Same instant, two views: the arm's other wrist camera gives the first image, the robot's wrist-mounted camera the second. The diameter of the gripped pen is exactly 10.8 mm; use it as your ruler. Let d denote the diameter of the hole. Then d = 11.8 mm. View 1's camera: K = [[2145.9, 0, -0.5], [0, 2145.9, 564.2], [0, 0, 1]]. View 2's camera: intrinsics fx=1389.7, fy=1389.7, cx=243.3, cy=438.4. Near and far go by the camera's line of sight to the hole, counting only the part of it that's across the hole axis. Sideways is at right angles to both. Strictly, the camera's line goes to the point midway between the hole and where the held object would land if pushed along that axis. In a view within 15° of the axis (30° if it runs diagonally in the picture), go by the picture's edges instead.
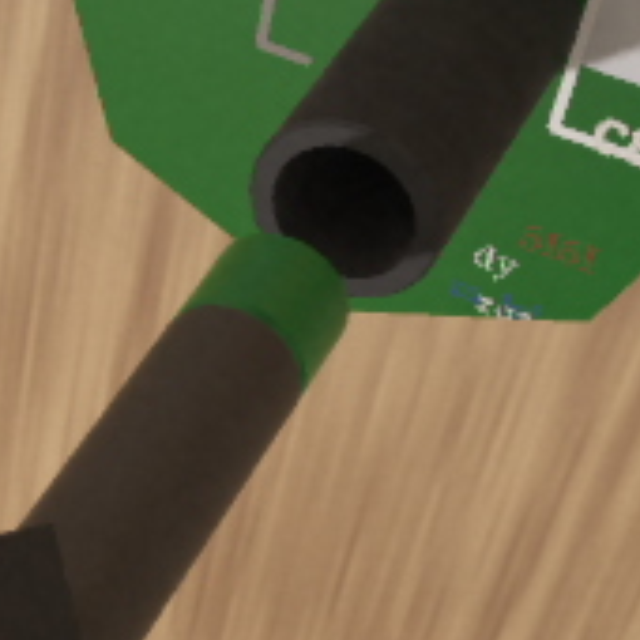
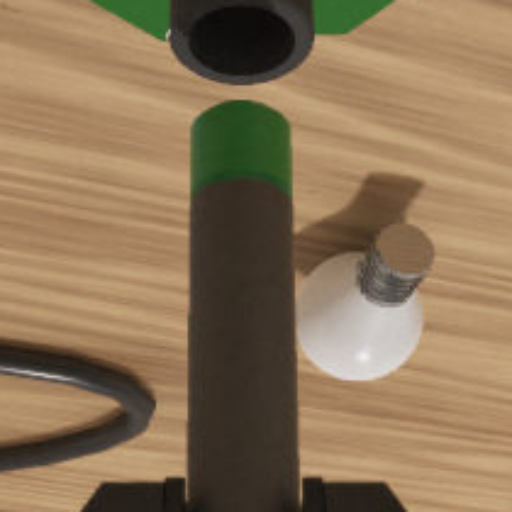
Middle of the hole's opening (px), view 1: (343, 213)
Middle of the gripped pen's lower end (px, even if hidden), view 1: (285, 288)
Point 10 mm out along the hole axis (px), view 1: (292, 284)
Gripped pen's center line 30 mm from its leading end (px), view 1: (110, 540)
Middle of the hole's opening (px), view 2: (241, 42)
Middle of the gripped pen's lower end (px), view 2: (240, 125)
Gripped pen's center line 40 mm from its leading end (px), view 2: (243, 472)
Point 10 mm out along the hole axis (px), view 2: (241, 117)
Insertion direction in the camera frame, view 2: [0.00, -0.92, 0.39]
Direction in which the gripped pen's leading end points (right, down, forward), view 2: [-0.01, -0.92, 0.40]
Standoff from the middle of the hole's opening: 10.8 mm
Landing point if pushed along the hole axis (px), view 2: (240, 43)
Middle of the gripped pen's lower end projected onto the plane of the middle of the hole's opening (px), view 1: (339, 212)
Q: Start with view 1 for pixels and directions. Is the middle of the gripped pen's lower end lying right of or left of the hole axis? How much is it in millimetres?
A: Left, 0.3 mm
